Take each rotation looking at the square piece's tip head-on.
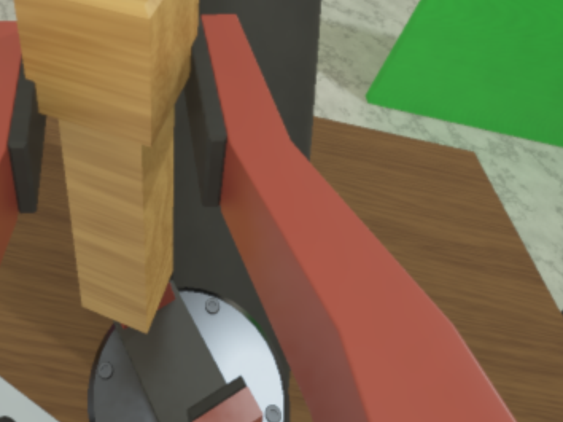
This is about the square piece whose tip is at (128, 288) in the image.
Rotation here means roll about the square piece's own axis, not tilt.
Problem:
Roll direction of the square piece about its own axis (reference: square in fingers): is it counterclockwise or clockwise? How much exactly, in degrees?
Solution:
counterclockwise, 26°
